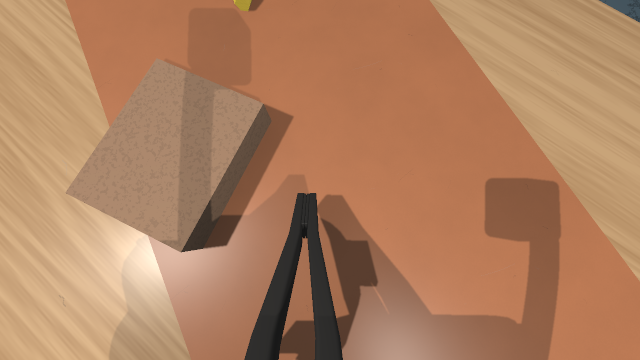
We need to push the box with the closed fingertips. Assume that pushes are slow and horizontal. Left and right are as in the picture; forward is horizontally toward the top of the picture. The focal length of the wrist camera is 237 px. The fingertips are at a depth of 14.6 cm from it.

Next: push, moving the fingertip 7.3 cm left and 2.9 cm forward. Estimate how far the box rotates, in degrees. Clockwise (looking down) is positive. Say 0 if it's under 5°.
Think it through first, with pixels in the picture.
The push goes from (307, 200) to (194, 155).
In the picture, it goes mostly left.
The center of mass is at (179, 153). Projected to the push's height, it's at (172, 149).
The push's line passes through the center of mass.
Pushing left, through the center of mass, slides it with almost no turn.
Answer: 0
